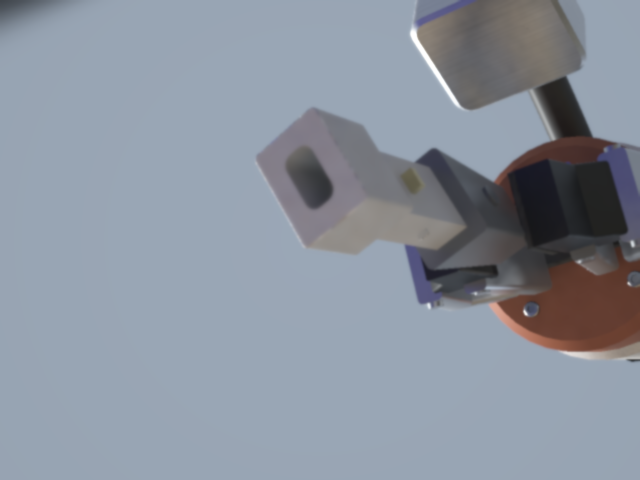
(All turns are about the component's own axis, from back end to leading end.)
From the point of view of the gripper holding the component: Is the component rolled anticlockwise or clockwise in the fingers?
clockwise
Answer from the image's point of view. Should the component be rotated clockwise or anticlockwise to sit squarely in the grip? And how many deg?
18.5 degrees clockwise
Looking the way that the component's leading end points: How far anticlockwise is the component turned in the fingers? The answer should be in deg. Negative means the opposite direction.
-18.5
